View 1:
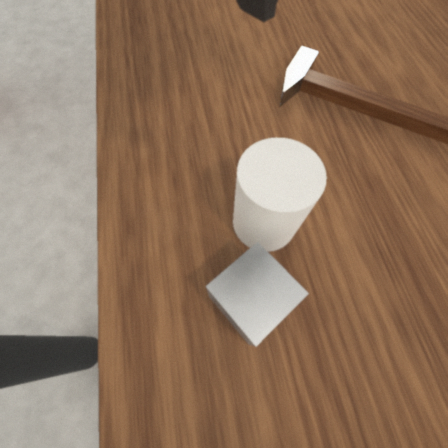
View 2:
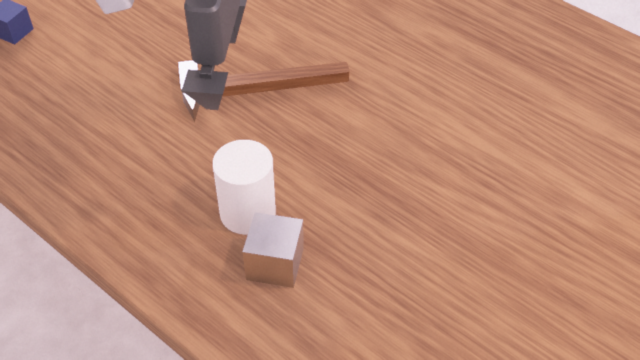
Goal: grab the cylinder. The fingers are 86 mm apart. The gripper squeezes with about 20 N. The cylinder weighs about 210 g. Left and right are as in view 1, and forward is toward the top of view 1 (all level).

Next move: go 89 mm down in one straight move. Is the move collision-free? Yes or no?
Yes
